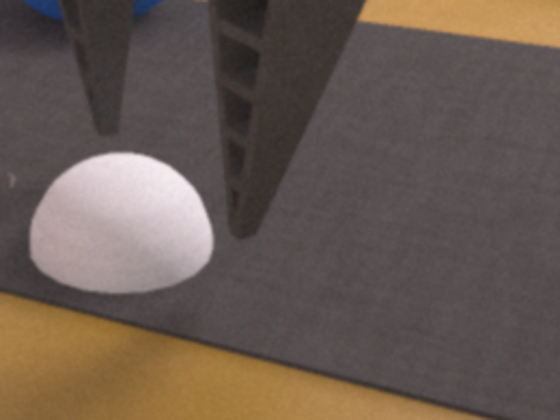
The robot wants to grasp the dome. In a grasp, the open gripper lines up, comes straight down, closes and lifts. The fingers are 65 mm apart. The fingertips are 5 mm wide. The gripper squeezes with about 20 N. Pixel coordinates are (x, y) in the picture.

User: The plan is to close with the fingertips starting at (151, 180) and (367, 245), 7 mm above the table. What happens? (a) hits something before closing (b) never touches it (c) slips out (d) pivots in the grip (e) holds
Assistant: a
